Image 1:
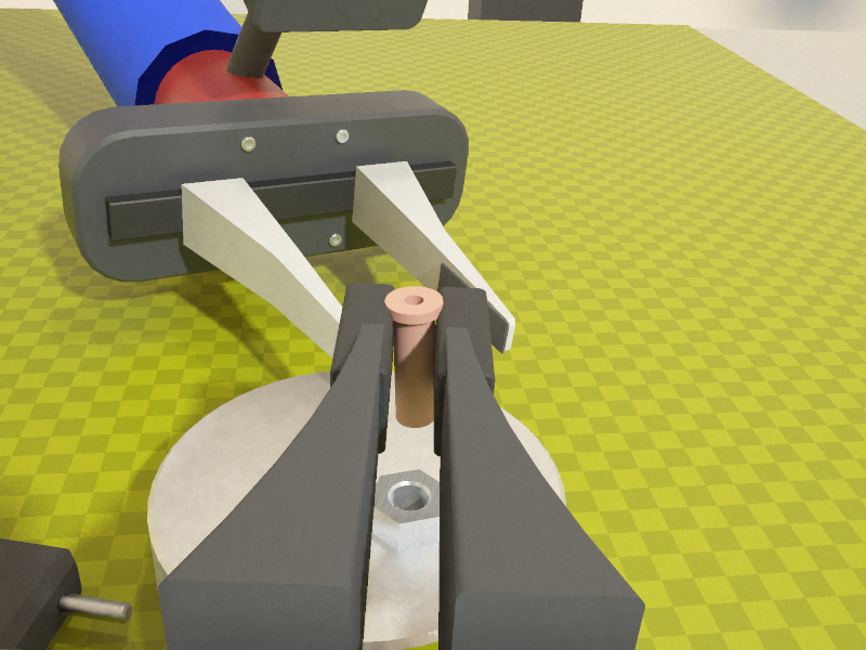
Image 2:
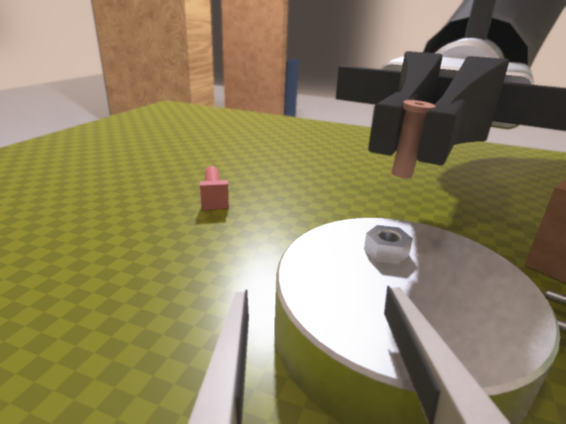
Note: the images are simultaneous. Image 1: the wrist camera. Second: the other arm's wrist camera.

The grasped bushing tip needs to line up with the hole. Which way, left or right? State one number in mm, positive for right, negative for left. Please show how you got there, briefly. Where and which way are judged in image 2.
Lower end at (401,174), hole at (389,235)
Gap along the axis ≈ 24.5 mm
Pushed straight in, it lands at (391,230)
Its miss has a component of 0.9 px right
Scale that way ≈ 2.59 px/mm
Offset = 0.9 / 2.59 = 0.3 mm
Answer: -0.3

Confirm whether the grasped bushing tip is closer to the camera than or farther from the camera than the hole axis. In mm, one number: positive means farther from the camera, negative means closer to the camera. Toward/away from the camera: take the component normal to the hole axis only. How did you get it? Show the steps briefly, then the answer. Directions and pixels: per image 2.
Image 2: lower end at (401,174), hole at (389,235)
Image 1: lower end at (415,415), hole at (409,495)
Let g be the gap along the axis, d the offset away from image 2's camera, and s the offset to the right in image 2
s ≈ 0.3 mm
In image 2 it looks 23.6 mm out along the axis: 0.88 g + 0.48 d = 23.6
In image 1 it looks 15.5 mm out along the axis: 0.75 g - 0.65 d - 0.11 s = 15.5
Solving: g = 24.5 mm, d = 4.3 mm
Answer: +4.3

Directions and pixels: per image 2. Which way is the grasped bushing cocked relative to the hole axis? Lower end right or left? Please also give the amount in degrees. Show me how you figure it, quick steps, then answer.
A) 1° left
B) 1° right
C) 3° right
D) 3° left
Lower end at (401,174)
20 mm back along its center line: (414,121)
If it were straight, that would be at (412,121)
The difference has a component of 2.9 px right
At about 2.96 px/mm, that's 2.9 / 2.96 = 1.0 mm
Its back end leans asin(1.0 / 20) = 3° that way, so its lower end points left
Answer: D
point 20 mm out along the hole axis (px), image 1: (413,420)
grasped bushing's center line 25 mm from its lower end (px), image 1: (414,306)
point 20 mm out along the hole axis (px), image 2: (398,189)
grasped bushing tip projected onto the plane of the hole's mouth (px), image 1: (411,509)

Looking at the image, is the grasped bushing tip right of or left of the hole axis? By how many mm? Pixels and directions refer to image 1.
right, 0.4 mm
